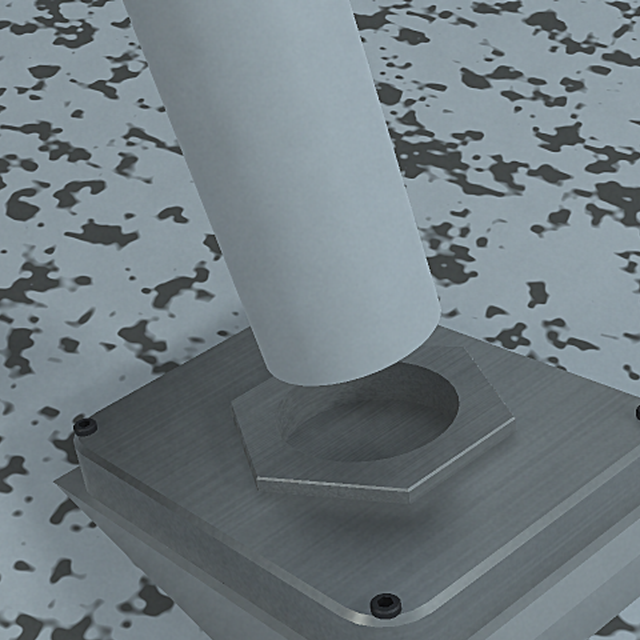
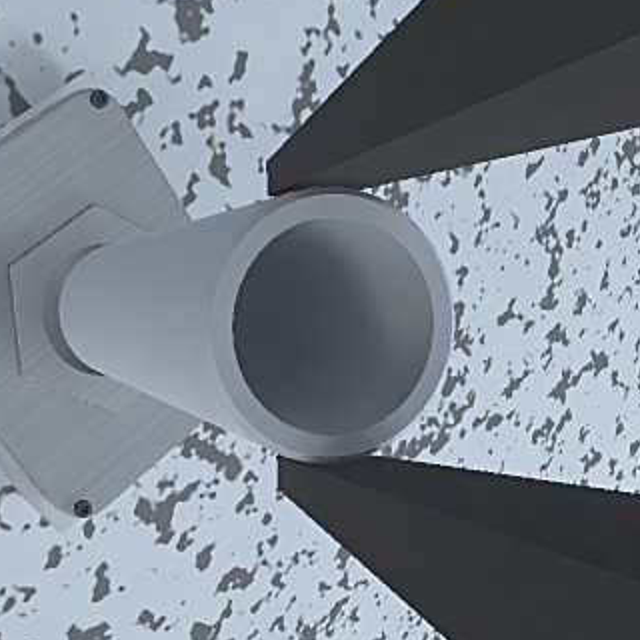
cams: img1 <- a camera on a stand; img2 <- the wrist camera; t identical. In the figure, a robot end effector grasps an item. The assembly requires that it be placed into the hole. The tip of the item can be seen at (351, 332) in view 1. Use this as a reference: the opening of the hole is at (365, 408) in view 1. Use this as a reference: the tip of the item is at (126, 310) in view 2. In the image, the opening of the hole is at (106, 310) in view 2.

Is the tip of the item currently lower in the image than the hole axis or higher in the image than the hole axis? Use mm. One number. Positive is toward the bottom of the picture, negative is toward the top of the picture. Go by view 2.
-0.5
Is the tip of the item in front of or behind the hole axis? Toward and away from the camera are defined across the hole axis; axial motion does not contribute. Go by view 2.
In front
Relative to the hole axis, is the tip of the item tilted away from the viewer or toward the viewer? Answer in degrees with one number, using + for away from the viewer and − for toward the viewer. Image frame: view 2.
+11
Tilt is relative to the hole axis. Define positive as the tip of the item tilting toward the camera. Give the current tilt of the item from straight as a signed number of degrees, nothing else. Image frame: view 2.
-11
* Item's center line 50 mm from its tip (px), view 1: (271, 102)
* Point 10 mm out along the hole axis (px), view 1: (360, 367)
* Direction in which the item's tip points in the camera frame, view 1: [0.36, 0.78, 0.51]
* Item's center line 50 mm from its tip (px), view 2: (173, 314)
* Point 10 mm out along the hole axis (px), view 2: (118, 311)
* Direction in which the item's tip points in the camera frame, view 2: [-0.29, -0.07, 0.96]
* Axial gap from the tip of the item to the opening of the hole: 18.1 mm
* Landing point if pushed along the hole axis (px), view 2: (102, 307)
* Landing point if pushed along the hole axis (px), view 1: (360, 407)
